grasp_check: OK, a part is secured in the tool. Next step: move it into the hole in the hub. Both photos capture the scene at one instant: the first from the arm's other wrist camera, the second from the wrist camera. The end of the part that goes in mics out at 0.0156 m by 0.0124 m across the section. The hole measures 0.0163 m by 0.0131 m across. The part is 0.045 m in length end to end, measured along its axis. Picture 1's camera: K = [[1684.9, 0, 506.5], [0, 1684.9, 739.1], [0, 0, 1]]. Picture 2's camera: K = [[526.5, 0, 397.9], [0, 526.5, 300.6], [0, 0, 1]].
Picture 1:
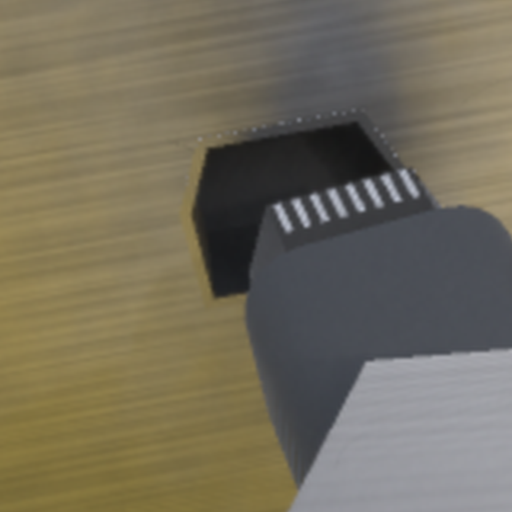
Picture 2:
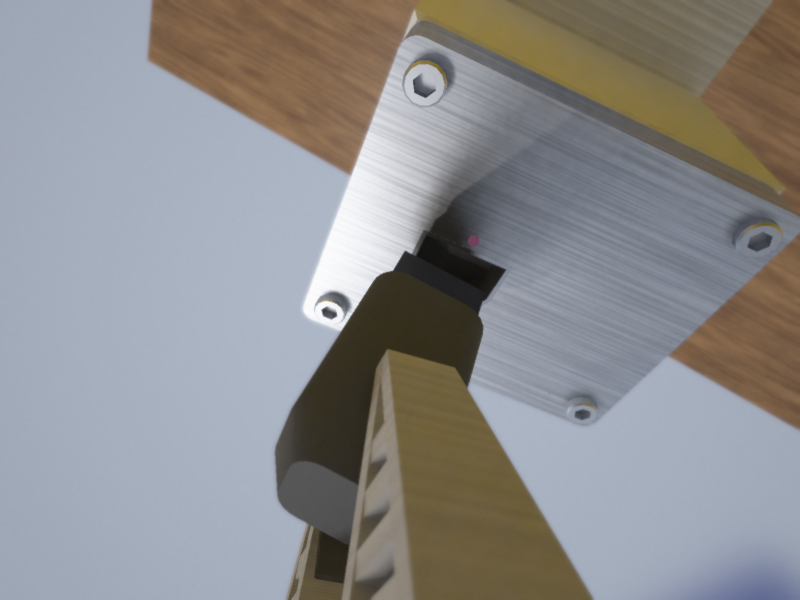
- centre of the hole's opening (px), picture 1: [298, 210]
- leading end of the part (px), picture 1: [352, 257]
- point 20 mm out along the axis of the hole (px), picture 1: [325, 370]
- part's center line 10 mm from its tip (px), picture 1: [389, 334]
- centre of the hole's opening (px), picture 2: [451, 278]
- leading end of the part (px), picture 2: [430, 296]
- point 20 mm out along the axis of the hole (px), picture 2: [442, 349]
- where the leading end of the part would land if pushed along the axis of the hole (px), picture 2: [434, 272]
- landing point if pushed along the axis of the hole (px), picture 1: [340, 200]

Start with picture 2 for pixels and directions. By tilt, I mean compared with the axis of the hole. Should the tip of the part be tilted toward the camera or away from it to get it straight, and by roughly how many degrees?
Toward the camera, 3°

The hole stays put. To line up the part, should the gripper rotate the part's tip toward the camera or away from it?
Rotate the tip 3° toward the camera.

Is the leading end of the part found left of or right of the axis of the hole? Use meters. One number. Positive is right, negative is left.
-0.0033

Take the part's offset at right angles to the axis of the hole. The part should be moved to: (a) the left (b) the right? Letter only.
b

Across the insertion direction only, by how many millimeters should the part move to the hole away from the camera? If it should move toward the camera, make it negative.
+0.8 mm

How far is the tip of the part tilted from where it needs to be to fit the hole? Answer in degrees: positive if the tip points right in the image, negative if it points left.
+9°
